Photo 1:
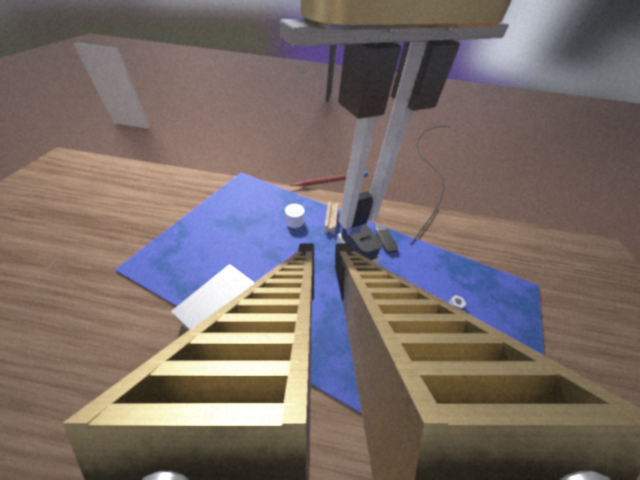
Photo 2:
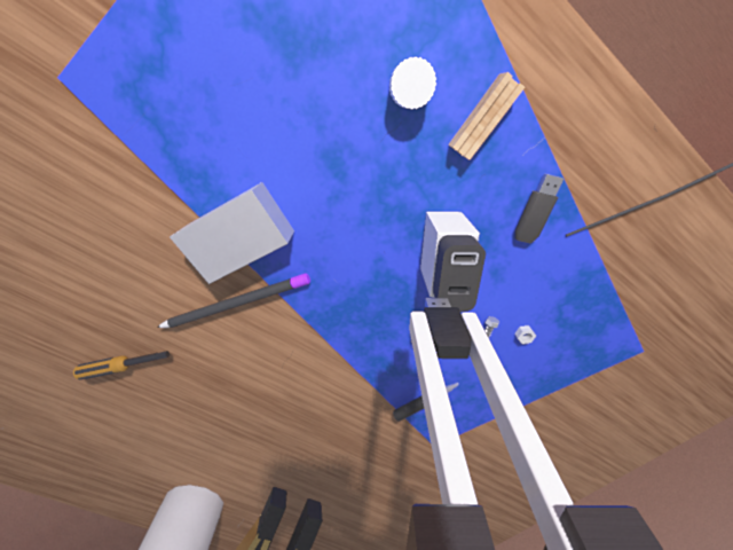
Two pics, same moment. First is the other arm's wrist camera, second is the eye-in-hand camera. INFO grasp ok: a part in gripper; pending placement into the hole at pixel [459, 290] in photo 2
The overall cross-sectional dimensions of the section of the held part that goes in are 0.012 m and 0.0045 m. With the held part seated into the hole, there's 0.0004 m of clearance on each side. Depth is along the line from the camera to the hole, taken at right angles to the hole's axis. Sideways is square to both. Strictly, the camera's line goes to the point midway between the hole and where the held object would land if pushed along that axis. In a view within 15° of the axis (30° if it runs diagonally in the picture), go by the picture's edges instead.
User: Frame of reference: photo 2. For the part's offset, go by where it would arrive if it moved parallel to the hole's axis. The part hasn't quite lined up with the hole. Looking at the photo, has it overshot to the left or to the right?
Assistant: It has overshot to the left.

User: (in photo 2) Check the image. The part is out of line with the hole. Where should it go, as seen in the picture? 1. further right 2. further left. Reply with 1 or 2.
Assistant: 1

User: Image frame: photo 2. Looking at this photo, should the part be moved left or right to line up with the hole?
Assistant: It should be moved right.

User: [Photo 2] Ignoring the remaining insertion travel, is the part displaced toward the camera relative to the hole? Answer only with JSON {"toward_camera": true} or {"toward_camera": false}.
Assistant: {"toward_camera": true}

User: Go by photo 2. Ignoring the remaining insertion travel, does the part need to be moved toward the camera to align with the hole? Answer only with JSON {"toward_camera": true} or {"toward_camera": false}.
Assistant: {"toward_camera": false}

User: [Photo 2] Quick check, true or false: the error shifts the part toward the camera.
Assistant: True
